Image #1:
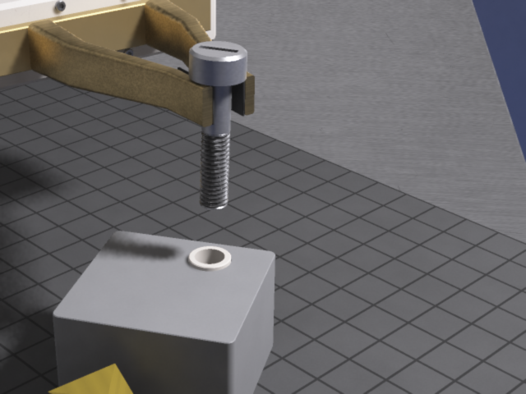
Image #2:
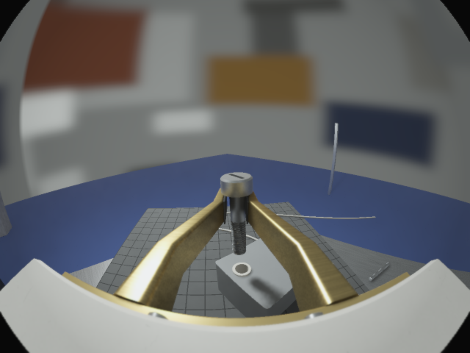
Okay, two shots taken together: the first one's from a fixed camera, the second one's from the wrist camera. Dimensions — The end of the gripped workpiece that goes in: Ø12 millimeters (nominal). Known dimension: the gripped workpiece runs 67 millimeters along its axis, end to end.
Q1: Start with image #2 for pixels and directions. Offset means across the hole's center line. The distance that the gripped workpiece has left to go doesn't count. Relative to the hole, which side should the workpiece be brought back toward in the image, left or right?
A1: Right

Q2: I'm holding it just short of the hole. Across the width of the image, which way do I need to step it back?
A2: To the right.

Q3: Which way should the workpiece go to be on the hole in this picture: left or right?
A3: right

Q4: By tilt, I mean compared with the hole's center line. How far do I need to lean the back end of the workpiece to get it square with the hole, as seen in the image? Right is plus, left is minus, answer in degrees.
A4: 2°
